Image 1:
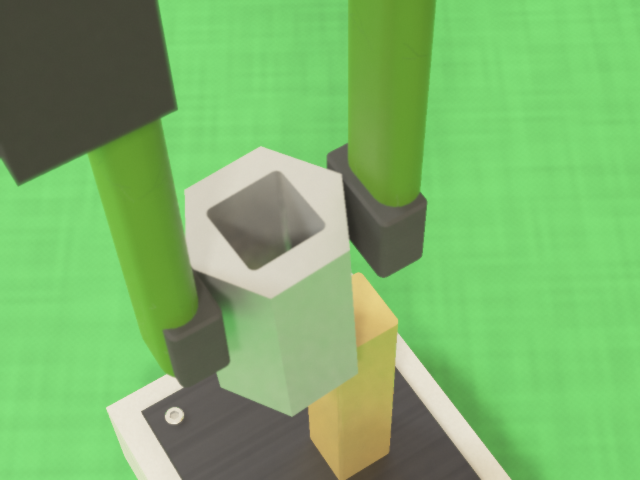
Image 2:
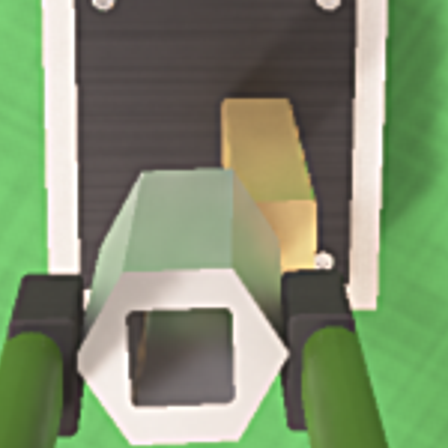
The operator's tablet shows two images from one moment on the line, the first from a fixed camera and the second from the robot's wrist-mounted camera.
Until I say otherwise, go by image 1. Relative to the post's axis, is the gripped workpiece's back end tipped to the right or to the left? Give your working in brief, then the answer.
Leading end at (286, 346)
30 mm back along its center line: (270, 250)
If it were straight, that would be at (278, 249)
The difference has a component of 7.4 px to the left
At about 6.67 px/mm, that's 7.4 / 6.67 = 1.1 mm
Its back end leans asin(1.1 / 30) = 2° that way, so its leading end points to the right
Answer: Left

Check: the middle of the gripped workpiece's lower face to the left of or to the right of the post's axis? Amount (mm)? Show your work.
Leading end at (286, 346), post at (349, 313)
Gap along the axis ≈ 0.6 mm
Pushed straight on, it lands at (287, 347)
Its miss has a component of 64.0 px to the left
Scale that way ≈ 5.78 px/mm
Offset = 64.0 / 5.78 = 11.1 mm
Answer: Left, 11.1 mm

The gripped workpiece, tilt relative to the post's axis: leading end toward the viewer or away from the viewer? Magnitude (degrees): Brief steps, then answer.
Leading end at (286, 346)
30 mm back along its center line: (270, 250)
If it were straight, that would be at (278, 249)
The difference has a component of 1.2 px toward the viewer
At about 5.56 px/mm, that's 1.2 / 5.56 = 0.2 mm
Its back end leans asin(0.2 / 30) = 0° that way
Answer: 0°

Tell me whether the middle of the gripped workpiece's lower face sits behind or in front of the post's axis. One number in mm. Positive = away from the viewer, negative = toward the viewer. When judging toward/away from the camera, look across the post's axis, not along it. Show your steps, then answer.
Image 1: leading end at (286, 346), post at (349, 313)
Image 2: leading end at (190, 242), post at (274, 240)
Let g be the gap along the axis, d the offset away from image 1's camera, and s the offset to the right in image 1
s ≈ -11.1 mm
In image 1 it looks -5.6 mm out along the axis: 0.51 g + 0.86 d + 0.05 s = -5.6
In image 2 it looks -1.9 mm out along the axis: 0.38 g - 0.71 d + 0.59 s = -1.9
Solving: g = 0.6 mm, d = -6.2 mm
Answer: -6.2

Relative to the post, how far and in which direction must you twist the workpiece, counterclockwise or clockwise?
Twist it 2° clockwise.
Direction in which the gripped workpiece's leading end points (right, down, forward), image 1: [0.05, 0.55, 0.83]
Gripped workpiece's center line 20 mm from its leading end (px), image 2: (186, 296)
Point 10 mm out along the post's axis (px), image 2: (278, 266)
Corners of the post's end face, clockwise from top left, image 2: (233, 201), (317, 200), (315, 278), (232, 279)
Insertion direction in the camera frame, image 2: [-0.08, -0.23, 0.97]
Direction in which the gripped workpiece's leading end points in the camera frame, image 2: [-0.05, -0.22, 0.97]
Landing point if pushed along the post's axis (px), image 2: (190, 240)

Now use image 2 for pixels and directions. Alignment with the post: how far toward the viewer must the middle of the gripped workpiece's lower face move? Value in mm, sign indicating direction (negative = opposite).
-1.3

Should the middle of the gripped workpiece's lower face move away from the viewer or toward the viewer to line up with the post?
Away
